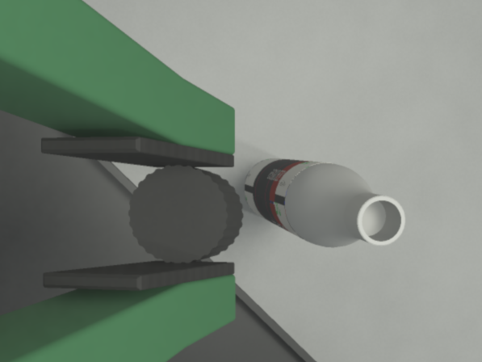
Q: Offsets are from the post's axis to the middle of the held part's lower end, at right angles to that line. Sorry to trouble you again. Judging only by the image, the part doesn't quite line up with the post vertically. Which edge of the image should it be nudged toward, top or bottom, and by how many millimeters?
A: Bottom, 2.7 mm

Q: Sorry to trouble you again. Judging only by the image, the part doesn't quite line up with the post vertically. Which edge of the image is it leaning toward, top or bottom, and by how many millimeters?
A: Top, 2.7 mm

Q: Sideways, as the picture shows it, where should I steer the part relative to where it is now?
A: Further right

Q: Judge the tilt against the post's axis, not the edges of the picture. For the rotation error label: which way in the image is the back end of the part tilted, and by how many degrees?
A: Left, 17°

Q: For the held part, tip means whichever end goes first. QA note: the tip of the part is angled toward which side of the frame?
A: Right

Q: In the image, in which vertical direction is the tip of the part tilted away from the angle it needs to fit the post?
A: Down
